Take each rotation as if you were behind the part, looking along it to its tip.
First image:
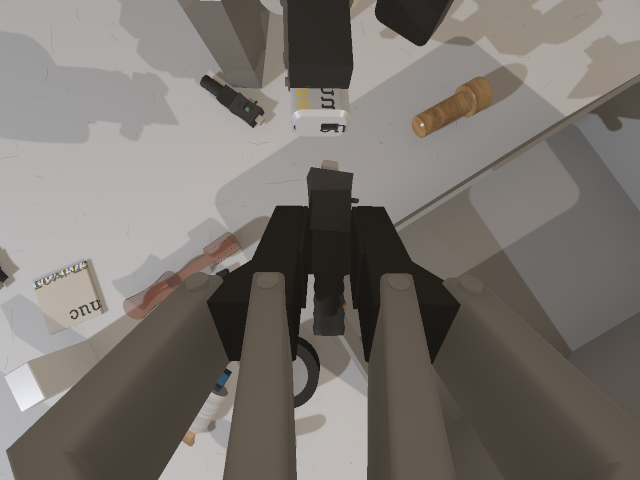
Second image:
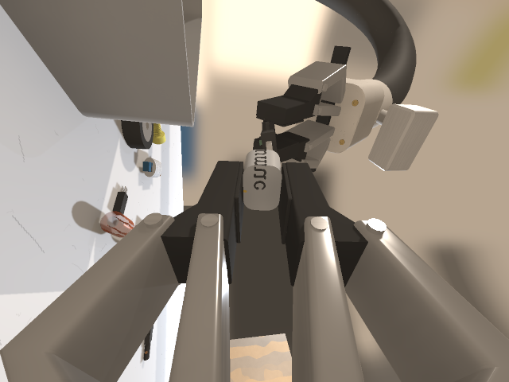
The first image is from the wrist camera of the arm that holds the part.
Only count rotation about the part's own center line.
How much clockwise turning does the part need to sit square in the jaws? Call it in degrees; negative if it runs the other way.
-15
